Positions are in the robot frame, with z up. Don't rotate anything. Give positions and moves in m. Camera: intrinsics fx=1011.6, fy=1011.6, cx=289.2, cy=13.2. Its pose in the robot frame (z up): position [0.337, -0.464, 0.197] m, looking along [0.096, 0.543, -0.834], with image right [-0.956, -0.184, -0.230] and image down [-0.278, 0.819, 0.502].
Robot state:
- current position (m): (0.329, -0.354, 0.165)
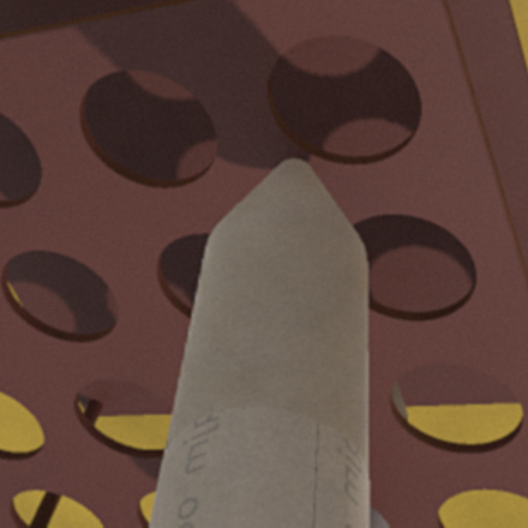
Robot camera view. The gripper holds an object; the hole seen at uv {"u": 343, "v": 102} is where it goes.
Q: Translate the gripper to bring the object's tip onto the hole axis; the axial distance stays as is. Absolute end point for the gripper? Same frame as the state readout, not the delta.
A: (0.324, -0.370, 0.165)
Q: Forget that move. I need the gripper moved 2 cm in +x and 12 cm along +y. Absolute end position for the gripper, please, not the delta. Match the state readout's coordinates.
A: (0.349, -0.234, 0.165)
